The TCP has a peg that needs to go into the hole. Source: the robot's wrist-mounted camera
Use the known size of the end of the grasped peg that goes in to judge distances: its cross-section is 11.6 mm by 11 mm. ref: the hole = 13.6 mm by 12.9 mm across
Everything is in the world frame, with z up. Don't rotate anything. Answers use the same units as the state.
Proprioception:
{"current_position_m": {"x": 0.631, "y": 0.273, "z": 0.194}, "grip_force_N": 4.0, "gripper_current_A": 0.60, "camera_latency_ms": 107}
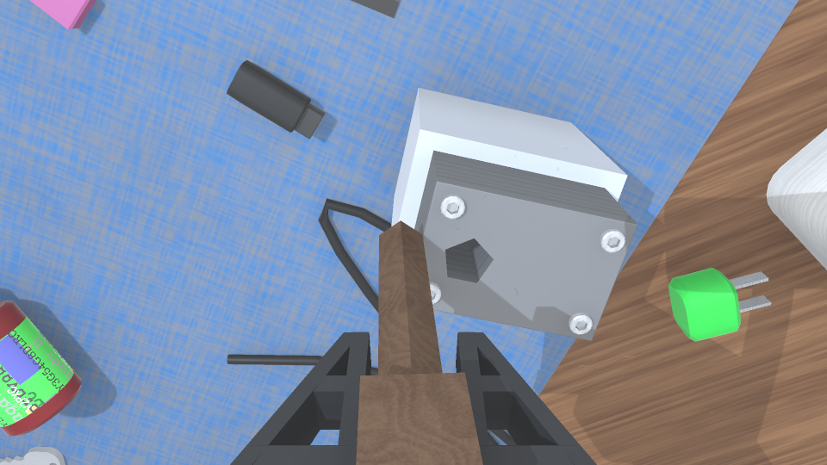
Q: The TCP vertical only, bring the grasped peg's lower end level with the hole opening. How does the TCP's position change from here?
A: {"x": 0.000, "y": 0.000, "z": -0.001}
